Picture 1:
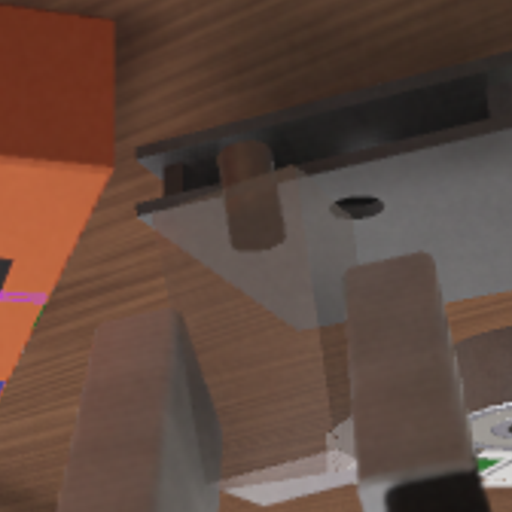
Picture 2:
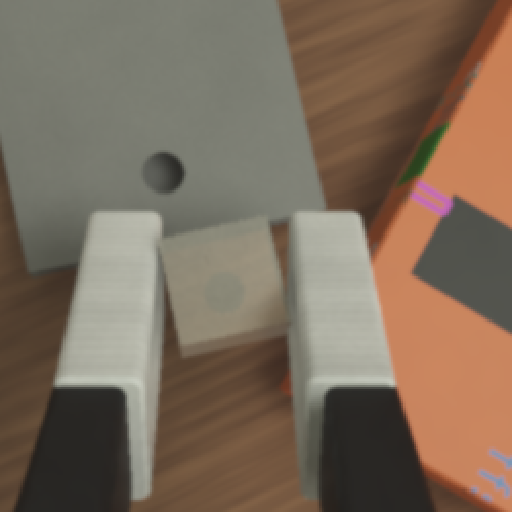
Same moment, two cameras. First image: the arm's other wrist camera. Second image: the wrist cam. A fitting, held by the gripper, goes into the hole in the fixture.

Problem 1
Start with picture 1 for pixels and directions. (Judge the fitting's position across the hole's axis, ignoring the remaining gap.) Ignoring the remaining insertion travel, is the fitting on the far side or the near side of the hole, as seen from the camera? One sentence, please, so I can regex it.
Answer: It is on the near side.

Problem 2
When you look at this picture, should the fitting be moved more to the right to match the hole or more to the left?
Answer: right

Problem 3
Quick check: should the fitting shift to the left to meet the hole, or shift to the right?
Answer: It should shift to the right.

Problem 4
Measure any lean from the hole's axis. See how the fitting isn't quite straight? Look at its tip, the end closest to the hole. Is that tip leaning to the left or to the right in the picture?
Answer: Left

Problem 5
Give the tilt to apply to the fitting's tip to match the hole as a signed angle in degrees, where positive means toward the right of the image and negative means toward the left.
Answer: +6°

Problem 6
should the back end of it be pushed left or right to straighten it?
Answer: left
